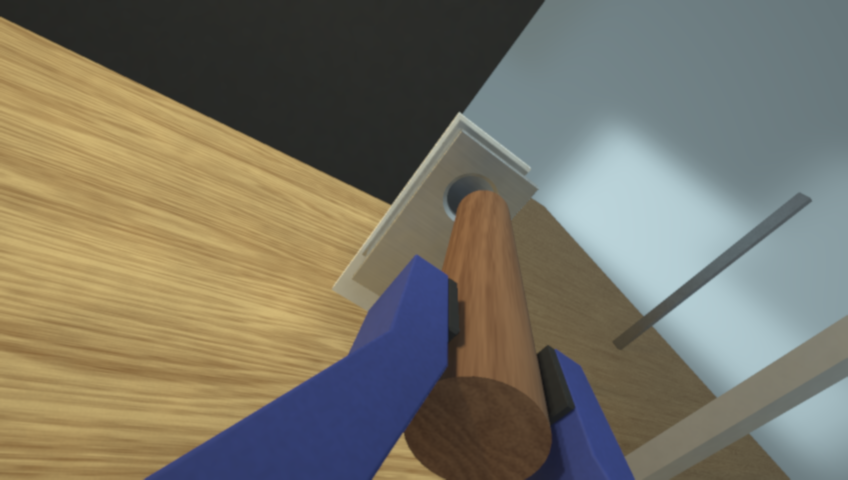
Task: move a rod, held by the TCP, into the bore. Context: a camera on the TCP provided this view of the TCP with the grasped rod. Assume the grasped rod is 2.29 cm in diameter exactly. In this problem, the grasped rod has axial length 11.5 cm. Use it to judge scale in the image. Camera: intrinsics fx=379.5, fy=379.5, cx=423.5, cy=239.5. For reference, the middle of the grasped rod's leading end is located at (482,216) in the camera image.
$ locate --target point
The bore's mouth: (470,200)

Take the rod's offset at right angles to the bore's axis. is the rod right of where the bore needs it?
yes
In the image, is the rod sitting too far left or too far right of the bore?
Right
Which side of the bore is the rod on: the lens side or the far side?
the lens side
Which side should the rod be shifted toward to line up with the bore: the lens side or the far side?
the far side
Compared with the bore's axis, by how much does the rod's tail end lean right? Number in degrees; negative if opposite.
-4.3
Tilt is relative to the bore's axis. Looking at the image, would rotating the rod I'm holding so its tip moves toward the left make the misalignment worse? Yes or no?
No
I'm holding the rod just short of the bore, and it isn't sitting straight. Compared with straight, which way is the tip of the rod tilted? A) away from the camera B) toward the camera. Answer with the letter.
A
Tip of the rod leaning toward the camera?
No
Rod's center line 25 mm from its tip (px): (482,235)
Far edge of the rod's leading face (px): (486,240)
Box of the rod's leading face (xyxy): [456, 190, 509, 240]
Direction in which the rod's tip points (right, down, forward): [0.15, -0.36, 0.92]
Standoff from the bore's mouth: 2.98 cm
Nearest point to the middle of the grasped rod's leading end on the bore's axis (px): (474,223)
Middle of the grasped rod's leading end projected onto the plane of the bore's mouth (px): (478,193)
